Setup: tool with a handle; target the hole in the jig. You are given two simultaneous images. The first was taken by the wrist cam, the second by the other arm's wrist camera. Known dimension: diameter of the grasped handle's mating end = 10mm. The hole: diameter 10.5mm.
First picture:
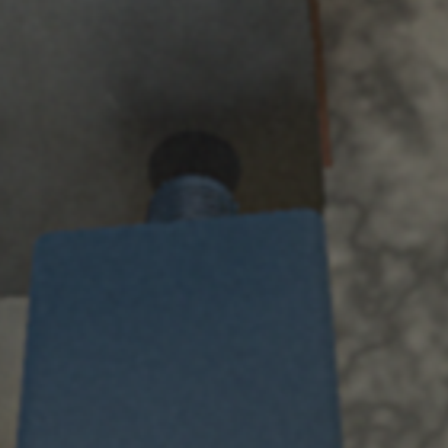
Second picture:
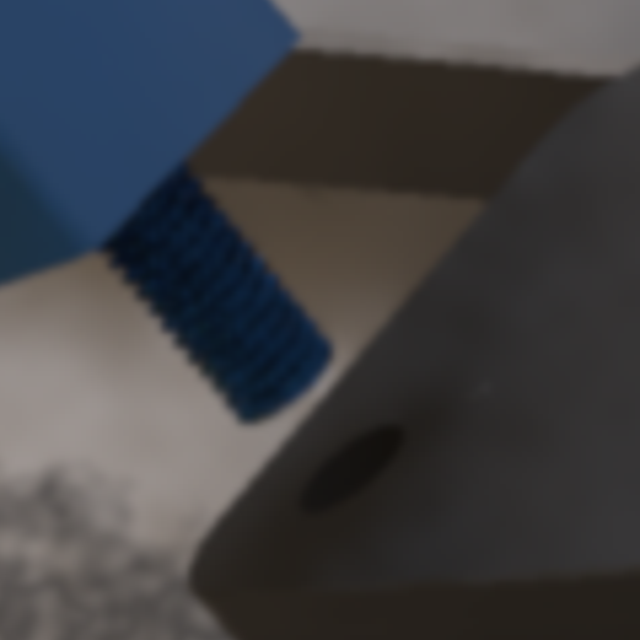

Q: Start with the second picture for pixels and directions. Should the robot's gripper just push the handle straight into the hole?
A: Yes. It's lined up and straight, so slide it straight in.
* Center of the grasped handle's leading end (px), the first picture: (192, 213)
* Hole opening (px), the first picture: (194, 171)
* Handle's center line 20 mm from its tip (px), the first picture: (192, 326)
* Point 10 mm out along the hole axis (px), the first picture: (194, 220)
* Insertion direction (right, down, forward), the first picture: [0.00, -0.32, 0.95]
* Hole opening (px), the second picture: (351, 468)
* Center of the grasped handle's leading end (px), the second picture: (287, 385)
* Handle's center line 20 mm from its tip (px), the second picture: (128, 191)
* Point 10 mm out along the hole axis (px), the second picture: (275, 374)
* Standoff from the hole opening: 8.7 mm
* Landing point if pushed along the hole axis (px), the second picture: (352, 466)
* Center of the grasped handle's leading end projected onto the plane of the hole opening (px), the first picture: (192, 171)
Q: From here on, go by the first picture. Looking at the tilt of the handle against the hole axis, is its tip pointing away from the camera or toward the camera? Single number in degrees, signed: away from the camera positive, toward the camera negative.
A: 0
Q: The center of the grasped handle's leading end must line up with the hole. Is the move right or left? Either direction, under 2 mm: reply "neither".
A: neither
